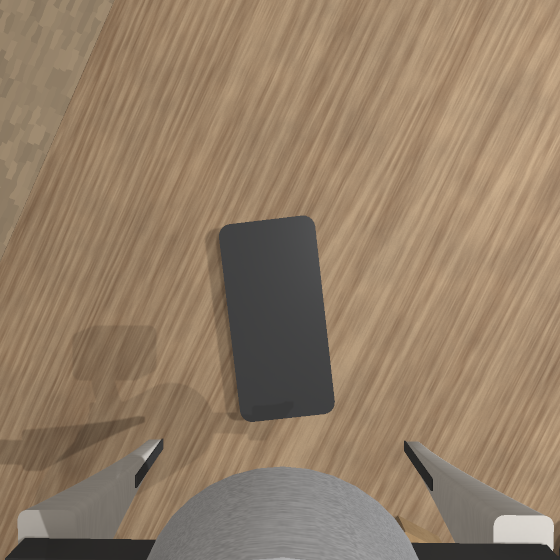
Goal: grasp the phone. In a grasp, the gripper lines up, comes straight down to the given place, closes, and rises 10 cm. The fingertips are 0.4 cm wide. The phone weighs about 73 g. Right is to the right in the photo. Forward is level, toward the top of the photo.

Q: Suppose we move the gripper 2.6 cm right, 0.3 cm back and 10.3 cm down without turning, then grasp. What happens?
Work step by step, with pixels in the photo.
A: Open fingertips: [253, 368] and [383, 369]
Their height above the table: 0.7 cm
Way in: a finger hits the phone at [252, 366].
Answer: A finger hits the phone on the way in.
